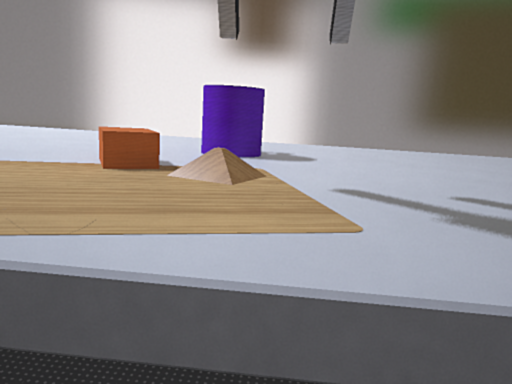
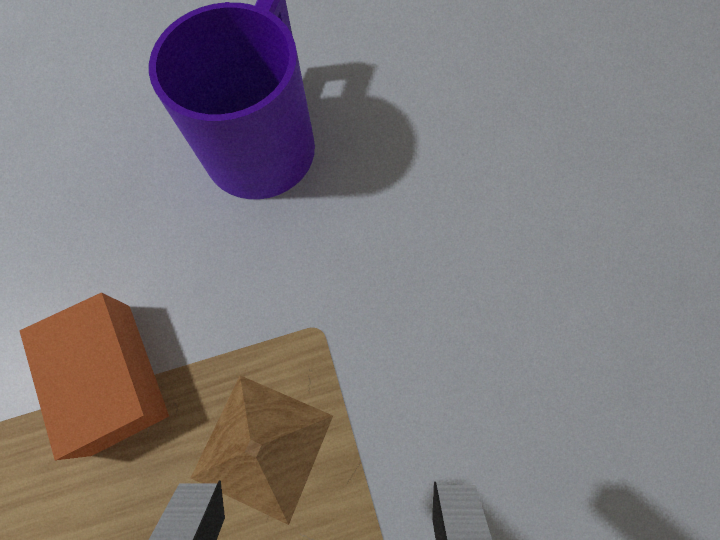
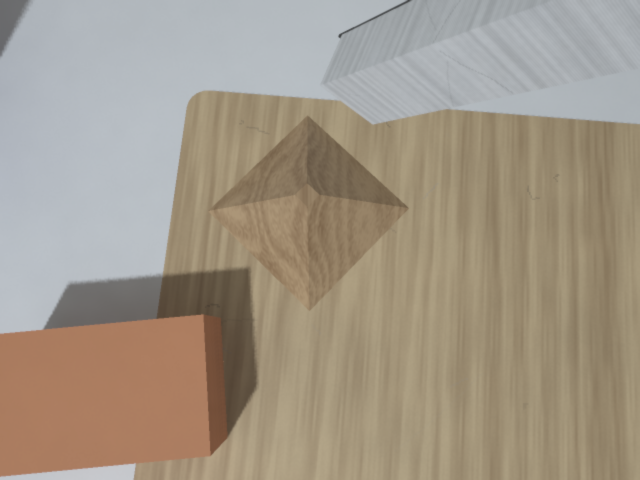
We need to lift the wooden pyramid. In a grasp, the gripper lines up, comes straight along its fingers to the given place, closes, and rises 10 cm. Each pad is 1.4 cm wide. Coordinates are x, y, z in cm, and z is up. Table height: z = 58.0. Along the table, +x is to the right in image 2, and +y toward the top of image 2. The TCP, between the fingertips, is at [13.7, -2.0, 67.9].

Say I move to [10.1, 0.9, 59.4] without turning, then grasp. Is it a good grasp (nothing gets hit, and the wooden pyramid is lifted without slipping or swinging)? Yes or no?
No
